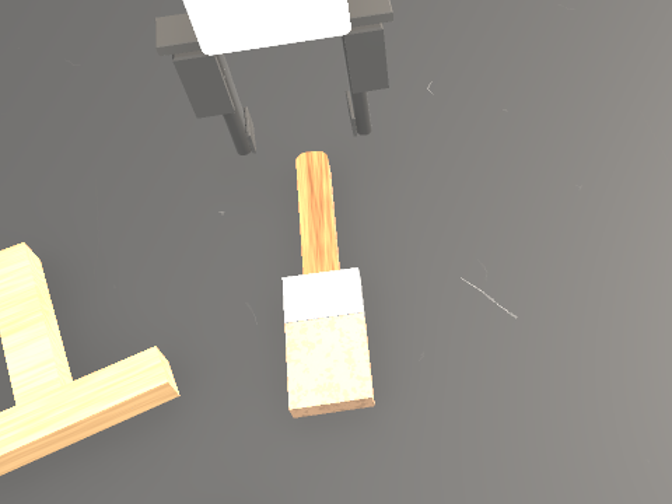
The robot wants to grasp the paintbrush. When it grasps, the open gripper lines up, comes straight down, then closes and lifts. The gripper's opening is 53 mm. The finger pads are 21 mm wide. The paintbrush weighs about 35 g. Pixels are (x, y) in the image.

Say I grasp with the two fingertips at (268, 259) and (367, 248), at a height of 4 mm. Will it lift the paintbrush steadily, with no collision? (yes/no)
yes
